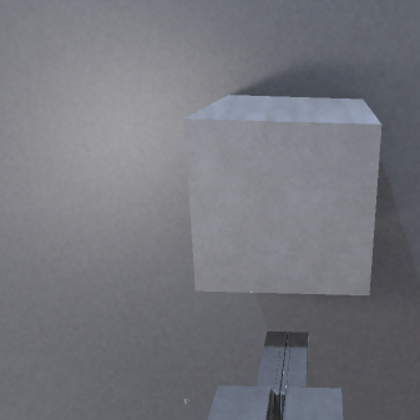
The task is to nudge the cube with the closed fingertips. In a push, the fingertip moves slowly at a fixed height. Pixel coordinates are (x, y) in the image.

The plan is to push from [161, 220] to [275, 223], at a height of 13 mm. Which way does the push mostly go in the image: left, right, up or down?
right

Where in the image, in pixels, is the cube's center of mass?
[290, 182]

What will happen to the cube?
It slides, and turns counterclockwise by about 40° (seen from above).
